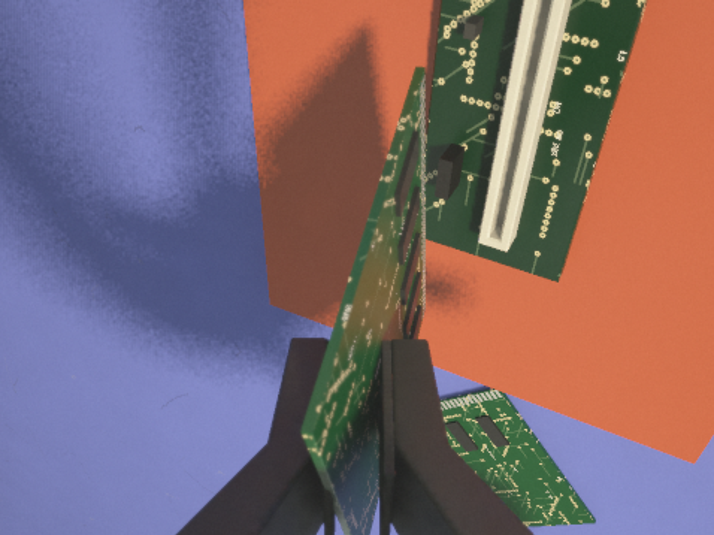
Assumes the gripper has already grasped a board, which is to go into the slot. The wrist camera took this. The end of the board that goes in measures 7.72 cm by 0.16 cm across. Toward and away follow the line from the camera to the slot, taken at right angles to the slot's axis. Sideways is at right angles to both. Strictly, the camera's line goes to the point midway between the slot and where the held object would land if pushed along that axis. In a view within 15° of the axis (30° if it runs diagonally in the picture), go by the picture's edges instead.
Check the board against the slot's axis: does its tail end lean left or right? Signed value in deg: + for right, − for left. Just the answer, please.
17
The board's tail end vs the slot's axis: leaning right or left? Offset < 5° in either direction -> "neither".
right
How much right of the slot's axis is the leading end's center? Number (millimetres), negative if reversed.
-2.1
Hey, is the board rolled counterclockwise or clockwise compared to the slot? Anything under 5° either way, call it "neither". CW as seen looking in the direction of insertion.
neither
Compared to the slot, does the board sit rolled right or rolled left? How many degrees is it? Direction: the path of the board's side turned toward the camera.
1° left
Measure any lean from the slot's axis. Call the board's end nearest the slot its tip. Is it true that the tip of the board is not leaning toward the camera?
No
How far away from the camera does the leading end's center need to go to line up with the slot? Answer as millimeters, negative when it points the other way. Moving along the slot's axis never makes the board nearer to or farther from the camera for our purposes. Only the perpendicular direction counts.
-26.9
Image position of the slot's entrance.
(525, 90)
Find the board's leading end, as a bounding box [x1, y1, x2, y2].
[416, 73, 426, 302]
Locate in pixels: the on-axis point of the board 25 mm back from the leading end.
(396, 305)
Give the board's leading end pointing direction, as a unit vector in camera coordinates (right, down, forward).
[0.23, -0.86, 0.46]
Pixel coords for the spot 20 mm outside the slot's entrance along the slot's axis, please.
(494, 131)
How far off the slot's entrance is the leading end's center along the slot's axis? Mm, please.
19.1 mm
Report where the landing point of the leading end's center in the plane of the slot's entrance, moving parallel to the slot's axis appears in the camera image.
(452, 171)
